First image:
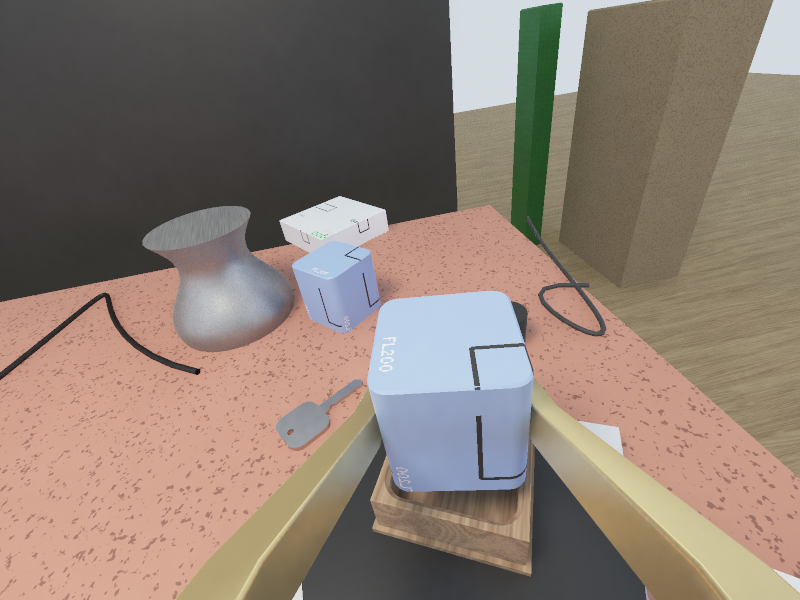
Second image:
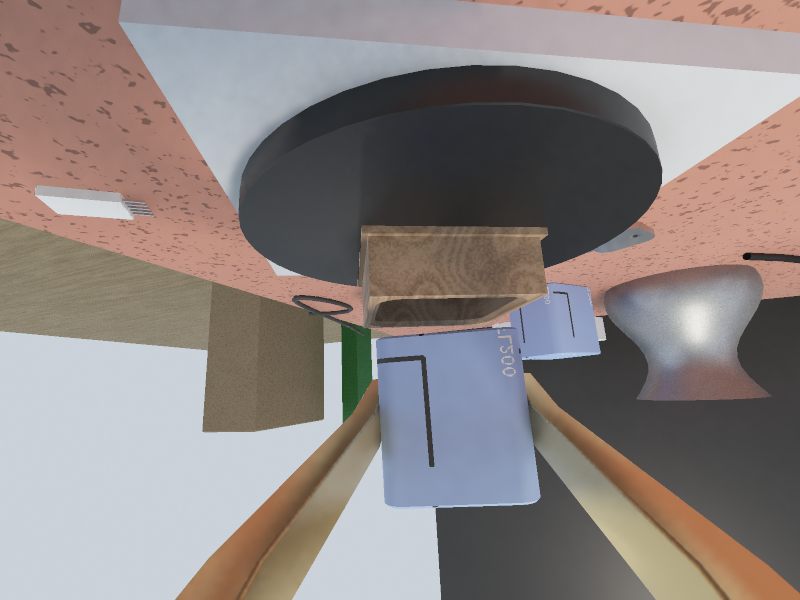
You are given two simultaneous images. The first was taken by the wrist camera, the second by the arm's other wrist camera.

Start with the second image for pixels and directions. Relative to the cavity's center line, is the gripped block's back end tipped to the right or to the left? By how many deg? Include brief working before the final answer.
Leading end at [445, 339]
50 mm back along its center line: [458, 479]
If it were straight, that would be at [456, 480]
The difference has a component of 2.3 px to the right
At about 2.85 px/mm, that's 2.3 / 2.85 = 0.8 mm
Its back end leans asin(0.8 / 50) = 1° that way, so its leading end points to the left
Answer: 1 deg right
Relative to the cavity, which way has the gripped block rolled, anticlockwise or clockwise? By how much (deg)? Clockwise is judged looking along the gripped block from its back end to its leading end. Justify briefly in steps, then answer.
Across its leading end, its midline runs from [385, 343] to [507, 334]
Matched to the cavity, that would run from [385, 342] to [502, 336]
So it's rolled about 14° anticlockwise
Answer: 14 deg anticlockwise
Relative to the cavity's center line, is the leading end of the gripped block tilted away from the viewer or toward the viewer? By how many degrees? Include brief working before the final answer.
If it were straight, the gripped block would be seen about 83° from end-on
It's seen about 84° from end-on
Its back end leans 84 - 83 = 1° away from the viewer, so its leading end points toward the viewer
Answer: 1 deg toward
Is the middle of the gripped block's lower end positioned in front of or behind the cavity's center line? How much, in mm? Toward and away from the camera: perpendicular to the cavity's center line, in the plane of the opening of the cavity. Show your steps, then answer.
The second image: leading end at [445, 339], cavity at [440, 314]
The first image: leading end at [454, 433], cavity at [458, 448]
Let g be the gap along the axis, d the offset away from the second image's camera, and s the offset to the right in the second image
s ≈ 1.1 mm
In the second image it looks 9.6 mm out along the axis: 0.98 g + 0.19 d = 9.6
In the first image it looks 5.6 mm out along the axis: 0.55 g + 0.84 d - 0.02 s = 5.6
Solving: g = 9.7 mm, d = 0.3 mm
Answer: 0.3 mm behind
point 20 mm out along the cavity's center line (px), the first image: [456, 417]
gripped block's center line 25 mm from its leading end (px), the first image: [450, 390]
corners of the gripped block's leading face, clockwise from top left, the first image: [401, 392], [503, 386], [526, 488], [394, 491]
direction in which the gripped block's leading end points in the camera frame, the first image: [0.14, 0.82, 0.55]
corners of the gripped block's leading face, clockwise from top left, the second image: [374, 337], [518, 325], [498, 340], [393, 348]
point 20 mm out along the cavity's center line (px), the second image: [444, 366]
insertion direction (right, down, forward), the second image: [-0.05, -0.97, 0.23]
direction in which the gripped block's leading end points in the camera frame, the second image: [-0.07, -0.97, 0.21]
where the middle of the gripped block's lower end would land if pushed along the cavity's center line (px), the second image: [443, 314]
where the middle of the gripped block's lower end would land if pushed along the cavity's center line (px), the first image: [455, 447]
